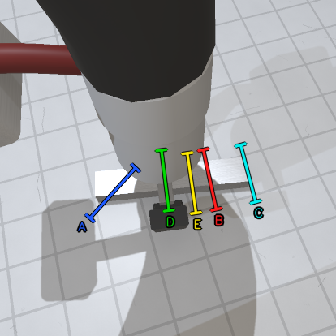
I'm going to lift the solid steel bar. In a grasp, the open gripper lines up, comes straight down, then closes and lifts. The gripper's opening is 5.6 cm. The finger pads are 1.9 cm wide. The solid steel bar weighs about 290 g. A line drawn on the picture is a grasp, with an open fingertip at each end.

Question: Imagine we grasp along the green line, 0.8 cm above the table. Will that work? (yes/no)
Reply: yes
